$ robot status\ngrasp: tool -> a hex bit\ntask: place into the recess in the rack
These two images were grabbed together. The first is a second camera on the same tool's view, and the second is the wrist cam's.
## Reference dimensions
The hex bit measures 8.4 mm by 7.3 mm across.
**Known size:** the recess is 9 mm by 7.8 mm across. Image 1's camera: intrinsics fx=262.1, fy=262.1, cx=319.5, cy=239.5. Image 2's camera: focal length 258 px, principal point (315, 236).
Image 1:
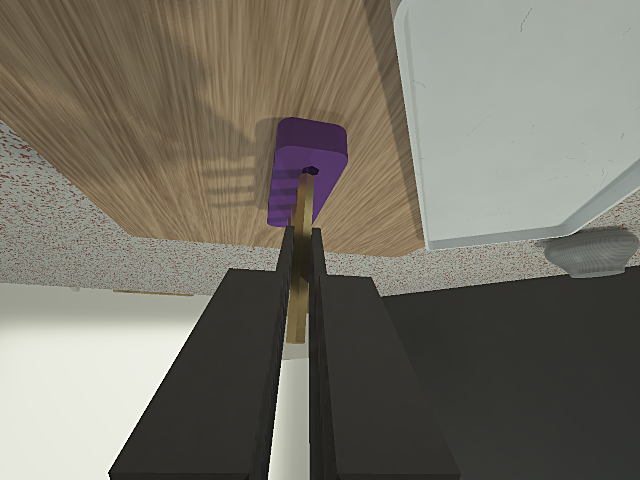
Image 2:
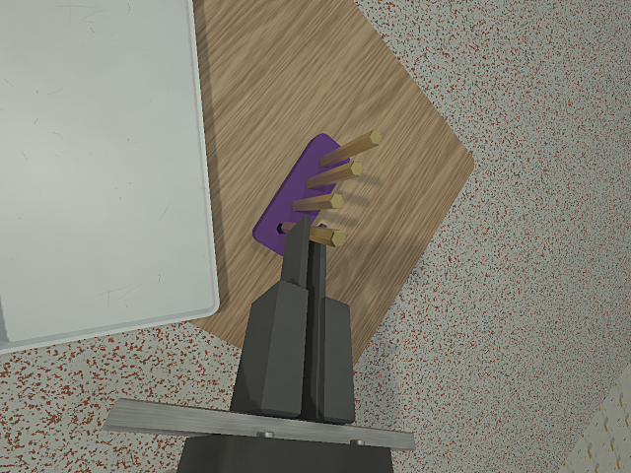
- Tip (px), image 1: (306, 177)
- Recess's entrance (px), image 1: (310, 171)
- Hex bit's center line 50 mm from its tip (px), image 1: (299, 278)
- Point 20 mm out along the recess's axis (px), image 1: (310, 209)
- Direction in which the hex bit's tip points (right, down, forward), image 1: [0.04, -0.94, 0.33]
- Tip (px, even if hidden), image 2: (286, 227)
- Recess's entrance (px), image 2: (282, 228)
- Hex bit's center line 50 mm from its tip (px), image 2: (315, 233)
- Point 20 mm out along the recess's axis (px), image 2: (290, 230)
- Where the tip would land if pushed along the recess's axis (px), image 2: (285, 227)
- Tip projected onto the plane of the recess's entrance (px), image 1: (306, 173)
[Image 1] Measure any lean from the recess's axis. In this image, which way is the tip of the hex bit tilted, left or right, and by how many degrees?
Right, 3 degrees
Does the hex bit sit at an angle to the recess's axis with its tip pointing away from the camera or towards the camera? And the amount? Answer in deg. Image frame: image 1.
Away, 1°
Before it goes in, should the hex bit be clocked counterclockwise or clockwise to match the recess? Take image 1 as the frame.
clockwise
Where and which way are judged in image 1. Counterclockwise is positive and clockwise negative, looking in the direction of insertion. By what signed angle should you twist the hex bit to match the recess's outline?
-8°
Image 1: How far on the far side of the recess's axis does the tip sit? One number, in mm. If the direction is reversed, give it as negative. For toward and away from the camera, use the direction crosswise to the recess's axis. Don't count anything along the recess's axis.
2.1
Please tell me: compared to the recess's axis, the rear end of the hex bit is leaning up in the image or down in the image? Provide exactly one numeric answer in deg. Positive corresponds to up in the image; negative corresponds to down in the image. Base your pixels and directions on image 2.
-1
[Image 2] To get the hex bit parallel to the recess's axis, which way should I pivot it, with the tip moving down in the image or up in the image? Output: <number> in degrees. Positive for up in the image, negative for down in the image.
-1
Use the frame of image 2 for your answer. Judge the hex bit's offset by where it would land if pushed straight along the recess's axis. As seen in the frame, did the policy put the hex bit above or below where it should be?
Above
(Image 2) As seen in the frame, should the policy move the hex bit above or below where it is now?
Below
